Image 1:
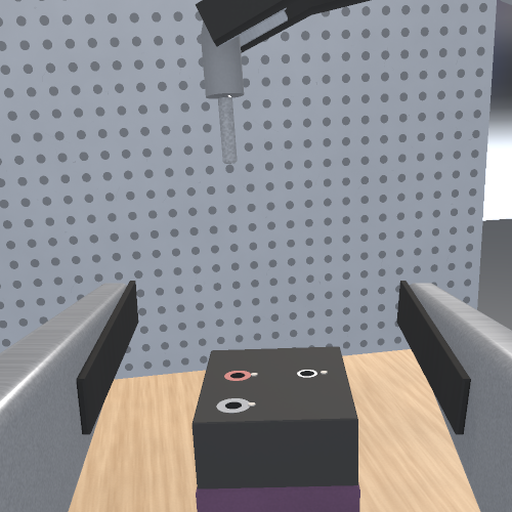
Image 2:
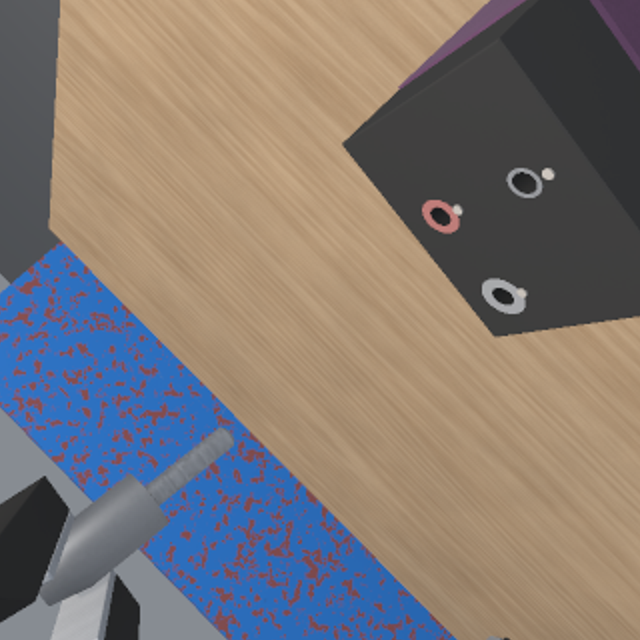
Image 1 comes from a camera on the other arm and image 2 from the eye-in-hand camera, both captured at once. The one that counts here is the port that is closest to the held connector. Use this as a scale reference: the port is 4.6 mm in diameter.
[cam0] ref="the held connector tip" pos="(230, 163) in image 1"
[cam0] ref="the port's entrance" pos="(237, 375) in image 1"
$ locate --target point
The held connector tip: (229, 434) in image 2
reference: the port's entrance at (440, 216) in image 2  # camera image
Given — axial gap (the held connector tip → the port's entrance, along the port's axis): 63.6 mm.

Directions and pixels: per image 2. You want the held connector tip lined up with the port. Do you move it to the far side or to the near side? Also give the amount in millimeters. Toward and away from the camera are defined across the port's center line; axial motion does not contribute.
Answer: 1.5 mm to the far side
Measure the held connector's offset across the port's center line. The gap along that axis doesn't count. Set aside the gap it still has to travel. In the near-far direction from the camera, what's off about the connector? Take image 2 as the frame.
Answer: It's too near the camera.
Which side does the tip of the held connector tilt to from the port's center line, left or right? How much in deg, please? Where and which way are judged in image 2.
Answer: 7° right
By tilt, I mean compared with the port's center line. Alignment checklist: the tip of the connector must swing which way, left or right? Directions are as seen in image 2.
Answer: left
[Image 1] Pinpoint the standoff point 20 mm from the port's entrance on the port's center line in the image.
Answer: (234, 313)
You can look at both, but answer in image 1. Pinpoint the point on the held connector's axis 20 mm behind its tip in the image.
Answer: (224, 88)
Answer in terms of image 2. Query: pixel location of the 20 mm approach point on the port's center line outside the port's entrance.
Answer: (380, 280)
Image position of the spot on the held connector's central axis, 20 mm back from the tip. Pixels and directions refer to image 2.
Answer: (139, 506)
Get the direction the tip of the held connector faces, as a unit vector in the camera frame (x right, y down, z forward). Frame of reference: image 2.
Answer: [0.78, -0.57, 0.26]
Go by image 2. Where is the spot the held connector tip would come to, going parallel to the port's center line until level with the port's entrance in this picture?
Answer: (441, 210)
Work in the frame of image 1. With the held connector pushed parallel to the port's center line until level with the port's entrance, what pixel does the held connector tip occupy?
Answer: (241, 374)
